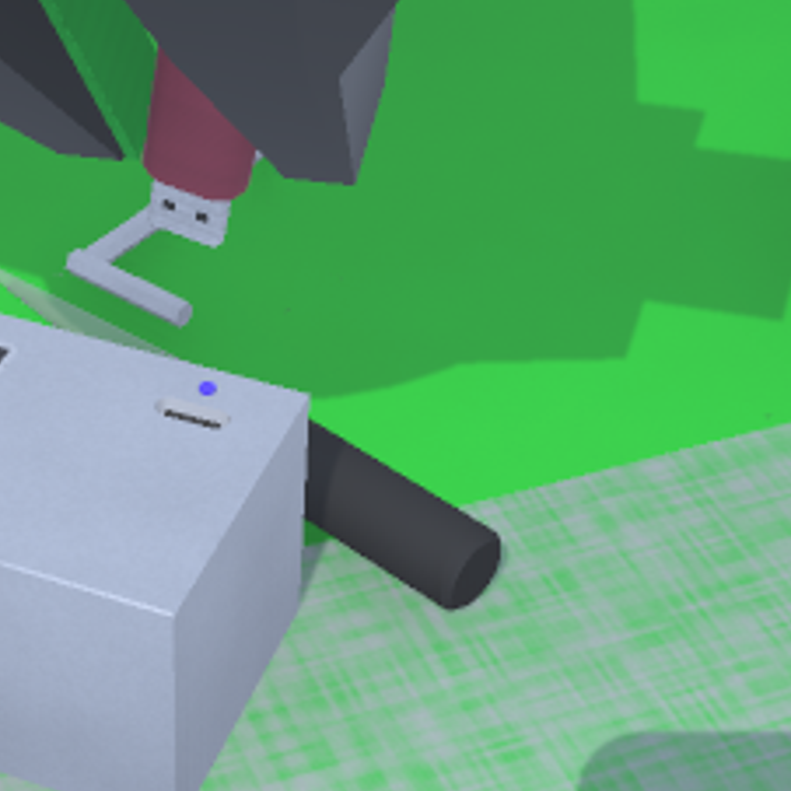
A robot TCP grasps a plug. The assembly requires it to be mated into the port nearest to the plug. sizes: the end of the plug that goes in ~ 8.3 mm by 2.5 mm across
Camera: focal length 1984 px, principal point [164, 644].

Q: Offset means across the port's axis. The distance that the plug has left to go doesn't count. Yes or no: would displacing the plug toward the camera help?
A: No
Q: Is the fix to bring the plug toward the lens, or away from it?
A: Away from the lens, 1.4 mm.
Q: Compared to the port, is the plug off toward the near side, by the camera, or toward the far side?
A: Toward the near side, 1.4 mm.
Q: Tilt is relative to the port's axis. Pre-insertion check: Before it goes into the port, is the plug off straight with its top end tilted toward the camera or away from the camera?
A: Its top end is tilted 4.0° toward the camera.
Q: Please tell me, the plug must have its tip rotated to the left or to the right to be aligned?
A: To the right.
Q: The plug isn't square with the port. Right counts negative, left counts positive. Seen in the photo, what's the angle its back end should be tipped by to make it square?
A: 8.3°
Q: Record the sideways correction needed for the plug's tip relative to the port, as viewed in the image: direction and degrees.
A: Right, 8.3°
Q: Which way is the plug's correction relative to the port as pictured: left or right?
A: Right
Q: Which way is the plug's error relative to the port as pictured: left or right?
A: Left
